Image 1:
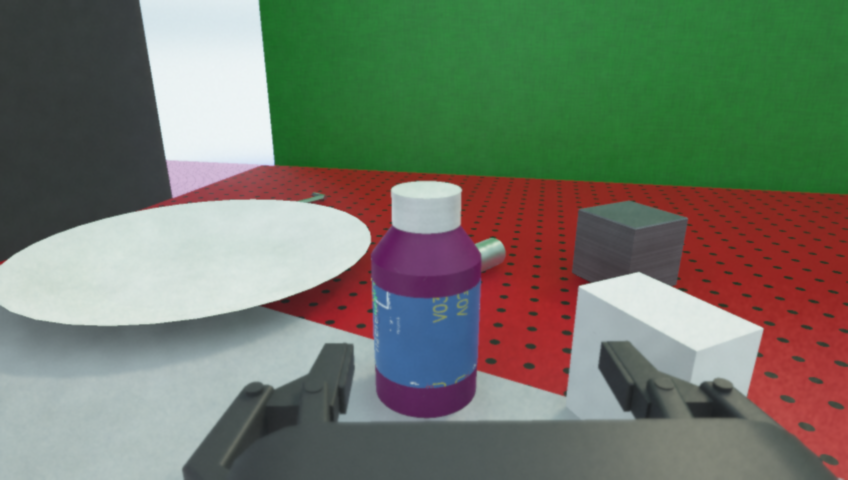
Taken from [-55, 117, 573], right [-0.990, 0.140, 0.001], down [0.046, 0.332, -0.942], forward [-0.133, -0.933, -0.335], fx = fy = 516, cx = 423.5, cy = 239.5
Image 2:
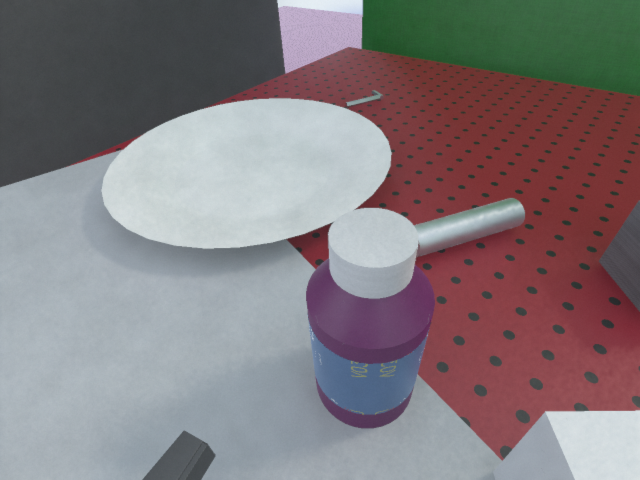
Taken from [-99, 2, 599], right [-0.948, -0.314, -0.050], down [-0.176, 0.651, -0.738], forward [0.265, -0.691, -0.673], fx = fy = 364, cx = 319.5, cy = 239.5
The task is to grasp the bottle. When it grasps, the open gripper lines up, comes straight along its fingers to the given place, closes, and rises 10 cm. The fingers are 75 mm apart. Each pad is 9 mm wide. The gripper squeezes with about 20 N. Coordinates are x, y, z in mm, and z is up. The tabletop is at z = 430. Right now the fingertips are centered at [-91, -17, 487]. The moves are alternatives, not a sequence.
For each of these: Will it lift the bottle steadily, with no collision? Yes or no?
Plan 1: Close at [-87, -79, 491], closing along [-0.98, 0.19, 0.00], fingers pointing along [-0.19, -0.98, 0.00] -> Yes
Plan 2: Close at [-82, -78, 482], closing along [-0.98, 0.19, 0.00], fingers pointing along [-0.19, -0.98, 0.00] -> Yes
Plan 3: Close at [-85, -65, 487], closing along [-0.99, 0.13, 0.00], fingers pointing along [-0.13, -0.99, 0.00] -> No
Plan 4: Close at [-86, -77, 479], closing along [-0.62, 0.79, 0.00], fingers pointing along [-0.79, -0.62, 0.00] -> Yes
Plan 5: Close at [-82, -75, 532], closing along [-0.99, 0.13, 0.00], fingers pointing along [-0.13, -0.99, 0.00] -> No
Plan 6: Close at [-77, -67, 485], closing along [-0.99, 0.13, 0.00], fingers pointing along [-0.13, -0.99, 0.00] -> No
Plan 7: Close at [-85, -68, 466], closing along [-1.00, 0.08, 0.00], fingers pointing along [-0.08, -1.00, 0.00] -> No
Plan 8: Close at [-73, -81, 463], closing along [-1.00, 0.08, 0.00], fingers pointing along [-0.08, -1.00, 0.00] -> Yes
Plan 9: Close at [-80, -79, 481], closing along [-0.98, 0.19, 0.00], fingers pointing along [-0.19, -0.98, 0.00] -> Yes
